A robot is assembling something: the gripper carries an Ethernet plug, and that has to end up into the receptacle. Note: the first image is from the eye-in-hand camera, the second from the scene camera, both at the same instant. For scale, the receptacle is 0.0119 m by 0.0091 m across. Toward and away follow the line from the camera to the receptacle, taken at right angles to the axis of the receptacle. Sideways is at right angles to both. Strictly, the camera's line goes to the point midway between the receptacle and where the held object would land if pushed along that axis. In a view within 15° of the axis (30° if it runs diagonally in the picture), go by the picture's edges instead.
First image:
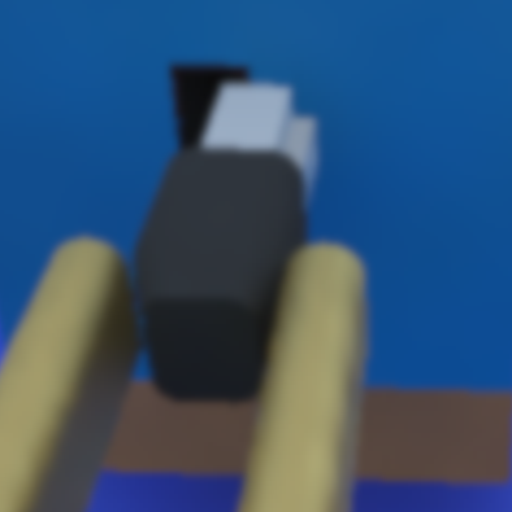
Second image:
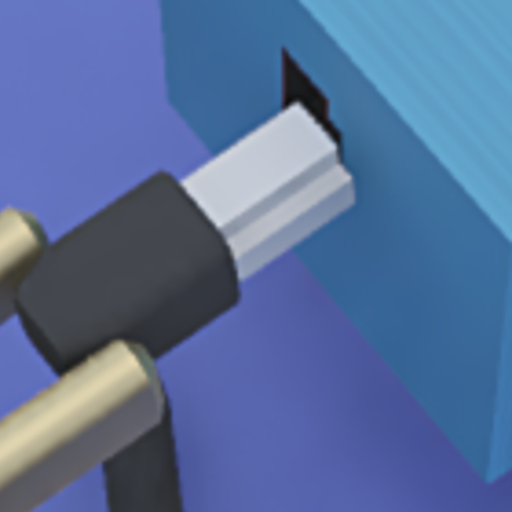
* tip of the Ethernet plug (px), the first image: (261, 137)
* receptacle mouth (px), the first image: (214, 125)
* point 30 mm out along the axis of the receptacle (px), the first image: (145, 272)
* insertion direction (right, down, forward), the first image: [0.04, -0.54, 0.84]
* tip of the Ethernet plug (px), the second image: (322, 152)
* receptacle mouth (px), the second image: (305, 108)
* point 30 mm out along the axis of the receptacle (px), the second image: (61, 256)
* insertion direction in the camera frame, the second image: [0.81, -0.51, 0.27]
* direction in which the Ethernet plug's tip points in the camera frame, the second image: [0.80, -0.56, 0.20]
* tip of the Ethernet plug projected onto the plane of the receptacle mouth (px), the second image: (335, 144)
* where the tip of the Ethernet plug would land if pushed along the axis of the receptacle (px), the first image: (264, 131)
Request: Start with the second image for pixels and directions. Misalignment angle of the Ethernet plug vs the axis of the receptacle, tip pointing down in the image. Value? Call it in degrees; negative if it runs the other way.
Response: -3
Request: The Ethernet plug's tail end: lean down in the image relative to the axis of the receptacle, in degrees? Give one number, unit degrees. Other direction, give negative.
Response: 3
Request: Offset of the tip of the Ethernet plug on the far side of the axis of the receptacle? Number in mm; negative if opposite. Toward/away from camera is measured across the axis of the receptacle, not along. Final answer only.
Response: -2.0
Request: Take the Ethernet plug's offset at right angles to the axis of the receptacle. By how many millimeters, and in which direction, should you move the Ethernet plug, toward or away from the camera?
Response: 2.0 mm away from the camera
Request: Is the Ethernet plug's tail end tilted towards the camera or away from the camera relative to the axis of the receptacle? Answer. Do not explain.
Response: away
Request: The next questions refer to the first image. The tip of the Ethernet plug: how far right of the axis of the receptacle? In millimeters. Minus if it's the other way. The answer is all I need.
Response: 4.8
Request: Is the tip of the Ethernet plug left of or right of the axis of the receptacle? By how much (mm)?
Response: right, 4.8 mm
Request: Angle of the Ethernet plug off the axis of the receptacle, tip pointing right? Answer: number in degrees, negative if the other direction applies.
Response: -3
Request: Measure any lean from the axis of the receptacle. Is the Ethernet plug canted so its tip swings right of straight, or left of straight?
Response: Left
